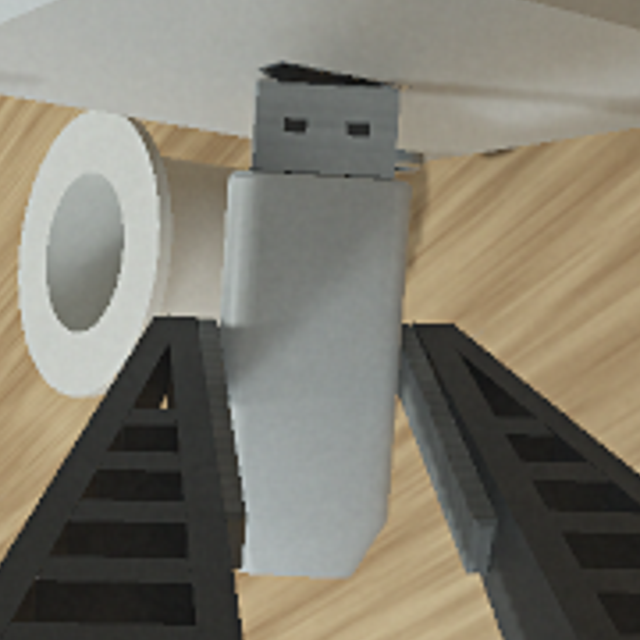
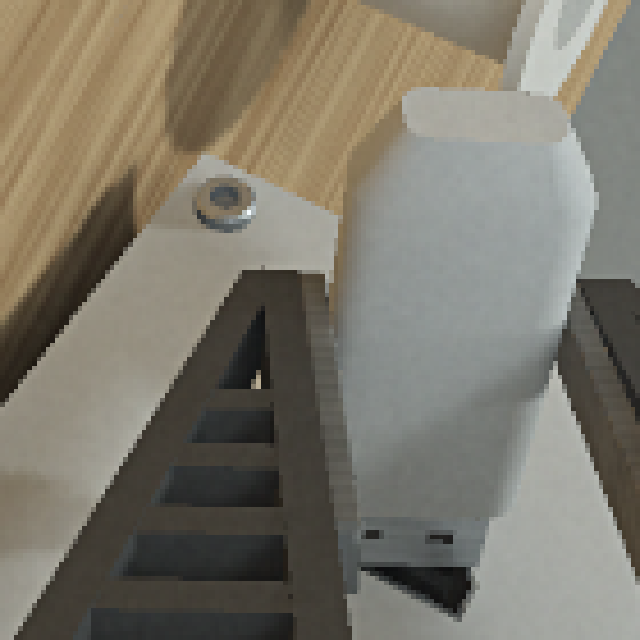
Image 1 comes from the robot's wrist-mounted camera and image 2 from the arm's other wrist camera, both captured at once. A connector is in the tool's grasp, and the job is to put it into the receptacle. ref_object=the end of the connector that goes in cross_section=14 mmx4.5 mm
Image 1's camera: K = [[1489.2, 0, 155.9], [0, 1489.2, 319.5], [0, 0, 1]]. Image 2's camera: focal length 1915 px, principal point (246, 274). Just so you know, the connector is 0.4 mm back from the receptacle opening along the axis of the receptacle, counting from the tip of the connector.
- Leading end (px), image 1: (326, 84)
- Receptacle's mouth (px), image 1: (328, 80)
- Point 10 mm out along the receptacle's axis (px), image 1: (323, 180)
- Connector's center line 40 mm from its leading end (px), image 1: (299, 484)
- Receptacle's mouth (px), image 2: (393, 551)
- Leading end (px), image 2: (395, 546)
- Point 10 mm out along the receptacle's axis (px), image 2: (410, 491)
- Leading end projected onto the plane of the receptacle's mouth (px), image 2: (395, 549)
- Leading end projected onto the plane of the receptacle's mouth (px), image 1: (326, 80)

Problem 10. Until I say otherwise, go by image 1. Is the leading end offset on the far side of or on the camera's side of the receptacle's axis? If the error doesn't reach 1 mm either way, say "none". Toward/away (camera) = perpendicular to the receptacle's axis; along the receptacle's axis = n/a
none

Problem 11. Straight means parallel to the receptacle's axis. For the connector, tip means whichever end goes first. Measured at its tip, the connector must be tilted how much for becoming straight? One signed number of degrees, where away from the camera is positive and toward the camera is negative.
+8°

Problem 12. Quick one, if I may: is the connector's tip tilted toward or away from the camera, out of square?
Toward

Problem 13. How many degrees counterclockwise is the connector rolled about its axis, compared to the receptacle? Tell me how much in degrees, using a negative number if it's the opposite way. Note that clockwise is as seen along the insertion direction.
29
